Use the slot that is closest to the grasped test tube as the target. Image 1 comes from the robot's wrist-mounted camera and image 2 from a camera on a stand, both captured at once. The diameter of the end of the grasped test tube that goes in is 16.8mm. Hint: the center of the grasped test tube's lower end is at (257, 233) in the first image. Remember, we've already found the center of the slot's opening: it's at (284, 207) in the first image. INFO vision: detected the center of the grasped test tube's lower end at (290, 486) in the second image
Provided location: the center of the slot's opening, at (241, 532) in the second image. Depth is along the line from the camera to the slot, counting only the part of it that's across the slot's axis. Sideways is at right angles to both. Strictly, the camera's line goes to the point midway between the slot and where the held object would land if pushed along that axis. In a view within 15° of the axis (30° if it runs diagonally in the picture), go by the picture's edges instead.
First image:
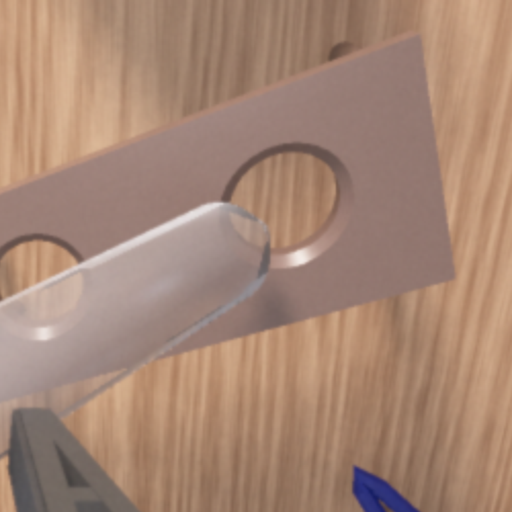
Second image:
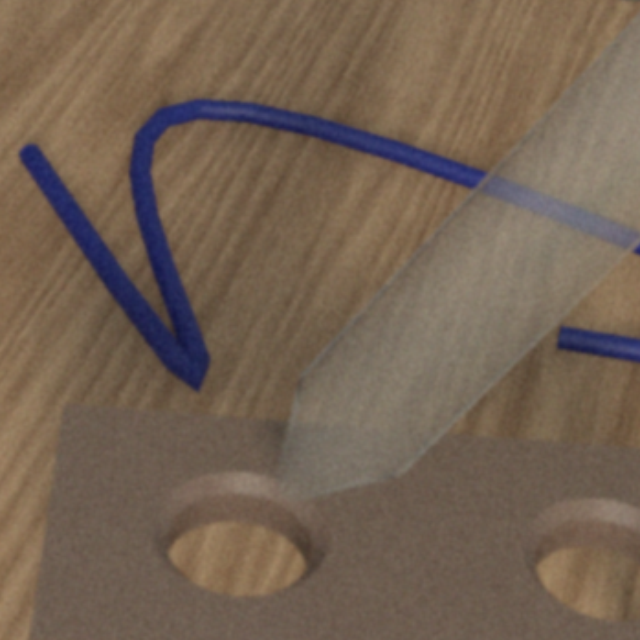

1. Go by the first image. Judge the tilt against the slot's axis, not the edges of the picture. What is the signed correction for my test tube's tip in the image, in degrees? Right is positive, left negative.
-24°
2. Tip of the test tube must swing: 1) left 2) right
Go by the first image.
1
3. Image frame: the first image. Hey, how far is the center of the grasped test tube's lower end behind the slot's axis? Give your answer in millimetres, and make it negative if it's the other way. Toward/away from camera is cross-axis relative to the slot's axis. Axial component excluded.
0.4
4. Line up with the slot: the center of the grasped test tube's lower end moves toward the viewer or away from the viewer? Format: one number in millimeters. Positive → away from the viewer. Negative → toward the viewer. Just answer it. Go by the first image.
-0.4
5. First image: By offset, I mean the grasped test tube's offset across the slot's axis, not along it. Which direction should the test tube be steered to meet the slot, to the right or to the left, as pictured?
It should be steered to the right.
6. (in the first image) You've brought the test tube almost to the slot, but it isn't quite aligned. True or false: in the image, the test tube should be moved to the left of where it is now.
False
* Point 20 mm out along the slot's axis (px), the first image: (297, 238)
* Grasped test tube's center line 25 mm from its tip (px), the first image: (190, 271)
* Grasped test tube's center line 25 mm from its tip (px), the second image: (403, 371)
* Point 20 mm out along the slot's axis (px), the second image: (258, 407)
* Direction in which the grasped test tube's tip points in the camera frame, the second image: [-0.57, 0.62, 0.54]
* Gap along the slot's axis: 7.1 mm
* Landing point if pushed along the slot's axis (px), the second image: (283, 529)
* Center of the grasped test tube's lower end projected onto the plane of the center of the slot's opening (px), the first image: (254, 222)
